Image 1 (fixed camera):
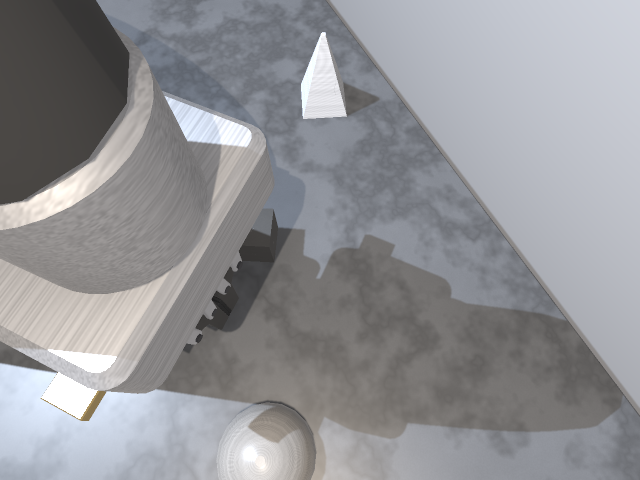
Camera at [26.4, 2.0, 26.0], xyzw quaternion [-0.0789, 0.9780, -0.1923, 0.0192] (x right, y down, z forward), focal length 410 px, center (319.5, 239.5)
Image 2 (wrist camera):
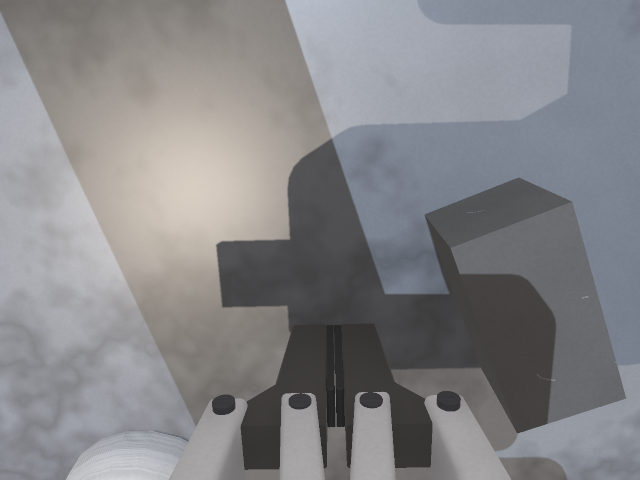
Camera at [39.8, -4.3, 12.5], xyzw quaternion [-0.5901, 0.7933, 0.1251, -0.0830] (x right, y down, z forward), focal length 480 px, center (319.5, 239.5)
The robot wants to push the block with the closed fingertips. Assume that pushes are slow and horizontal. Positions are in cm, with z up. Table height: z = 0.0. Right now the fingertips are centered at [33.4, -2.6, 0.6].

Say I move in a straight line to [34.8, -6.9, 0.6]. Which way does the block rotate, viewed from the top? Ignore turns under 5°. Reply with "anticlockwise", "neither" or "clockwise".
clockwise

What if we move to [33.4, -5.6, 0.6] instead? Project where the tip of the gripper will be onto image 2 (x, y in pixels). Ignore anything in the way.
[439, 313]
